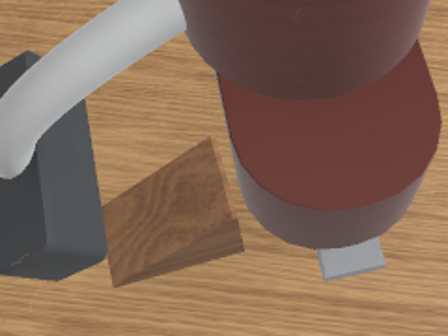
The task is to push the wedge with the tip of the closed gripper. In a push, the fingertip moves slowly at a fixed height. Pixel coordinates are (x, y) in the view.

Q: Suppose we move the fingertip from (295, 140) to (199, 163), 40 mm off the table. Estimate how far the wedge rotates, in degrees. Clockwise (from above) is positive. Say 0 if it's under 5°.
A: -12
